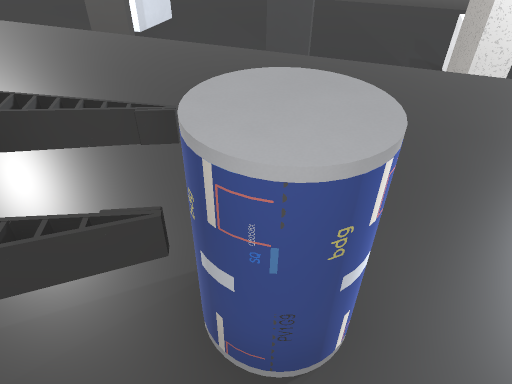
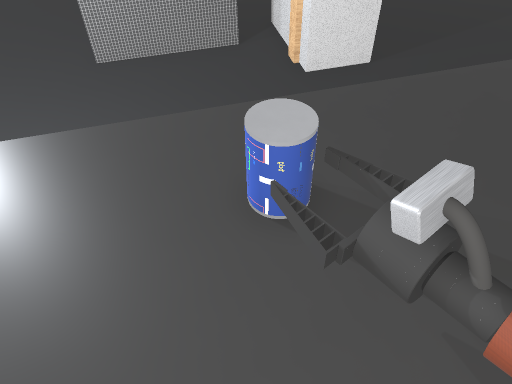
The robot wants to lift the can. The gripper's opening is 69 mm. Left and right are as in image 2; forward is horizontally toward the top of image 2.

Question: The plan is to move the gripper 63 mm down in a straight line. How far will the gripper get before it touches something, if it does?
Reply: About 45 mm
